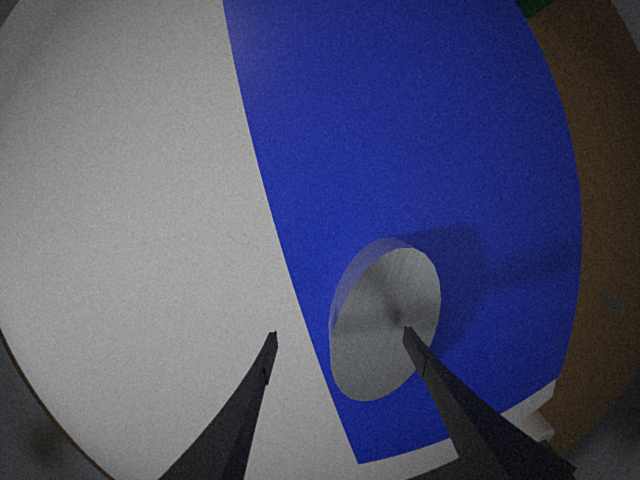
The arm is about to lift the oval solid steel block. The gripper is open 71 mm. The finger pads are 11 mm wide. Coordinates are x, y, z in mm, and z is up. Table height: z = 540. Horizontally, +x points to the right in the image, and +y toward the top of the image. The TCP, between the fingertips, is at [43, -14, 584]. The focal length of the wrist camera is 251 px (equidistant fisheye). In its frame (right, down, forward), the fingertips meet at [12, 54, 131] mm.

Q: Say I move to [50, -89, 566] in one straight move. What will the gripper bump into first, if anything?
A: The oval solid steel block

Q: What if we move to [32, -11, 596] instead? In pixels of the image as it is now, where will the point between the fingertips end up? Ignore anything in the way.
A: [322, 345]
